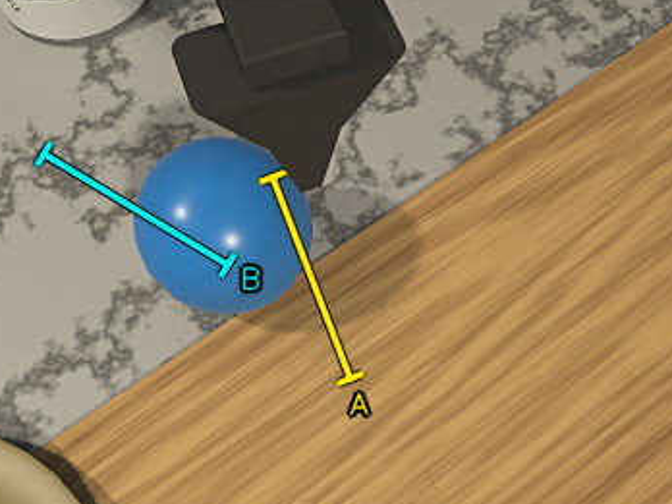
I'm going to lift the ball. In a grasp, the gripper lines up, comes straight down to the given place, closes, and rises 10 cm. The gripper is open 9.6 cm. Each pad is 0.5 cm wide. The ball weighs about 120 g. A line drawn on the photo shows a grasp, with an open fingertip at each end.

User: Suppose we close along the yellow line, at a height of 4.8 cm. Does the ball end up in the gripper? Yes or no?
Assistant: No
